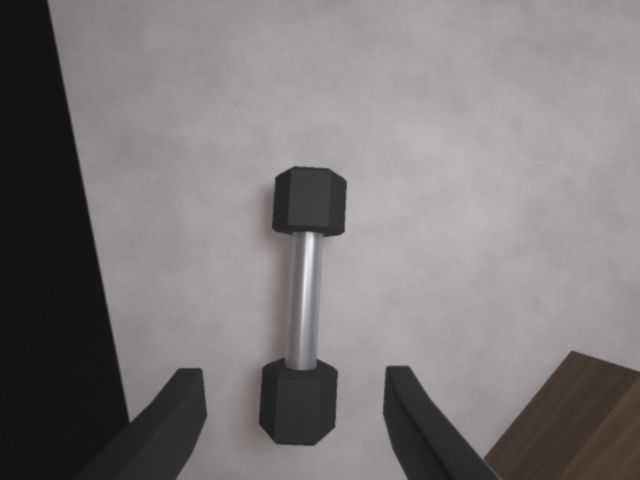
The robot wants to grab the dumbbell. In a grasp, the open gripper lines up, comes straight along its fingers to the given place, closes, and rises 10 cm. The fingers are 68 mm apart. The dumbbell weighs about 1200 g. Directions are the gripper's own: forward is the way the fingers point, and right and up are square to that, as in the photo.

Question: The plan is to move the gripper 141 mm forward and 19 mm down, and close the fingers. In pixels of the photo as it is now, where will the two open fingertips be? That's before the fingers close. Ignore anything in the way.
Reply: (262, 289) and (346, 288)

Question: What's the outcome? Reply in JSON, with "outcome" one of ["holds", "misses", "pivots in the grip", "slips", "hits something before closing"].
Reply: {"outcome": "holds"}
